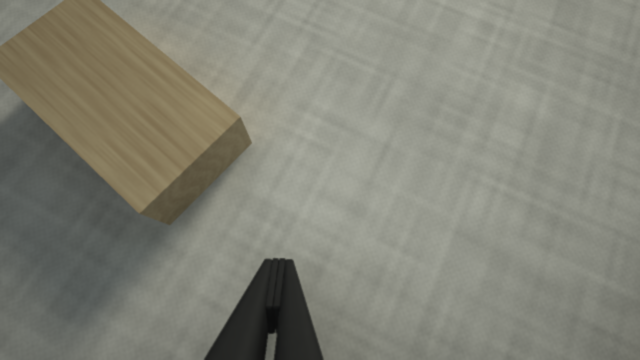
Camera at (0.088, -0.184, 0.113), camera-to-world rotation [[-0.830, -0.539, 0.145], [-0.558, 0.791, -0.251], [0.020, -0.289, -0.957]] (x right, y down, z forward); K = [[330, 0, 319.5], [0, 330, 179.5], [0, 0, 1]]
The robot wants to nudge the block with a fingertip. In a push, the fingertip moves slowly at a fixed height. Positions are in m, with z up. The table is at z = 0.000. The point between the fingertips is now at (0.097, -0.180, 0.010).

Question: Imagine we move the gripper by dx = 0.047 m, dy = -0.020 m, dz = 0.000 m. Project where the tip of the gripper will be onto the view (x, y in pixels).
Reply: (202, 139)

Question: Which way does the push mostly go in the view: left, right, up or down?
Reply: up

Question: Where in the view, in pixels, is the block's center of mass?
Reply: (126, 104)

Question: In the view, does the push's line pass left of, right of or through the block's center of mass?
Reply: Right of it

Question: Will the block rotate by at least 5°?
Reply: Yes.

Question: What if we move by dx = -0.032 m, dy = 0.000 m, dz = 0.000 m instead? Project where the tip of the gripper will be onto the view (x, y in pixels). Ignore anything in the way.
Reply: (370, 335)

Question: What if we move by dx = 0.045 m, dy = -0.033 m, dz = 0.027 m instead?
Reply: (207, 65)
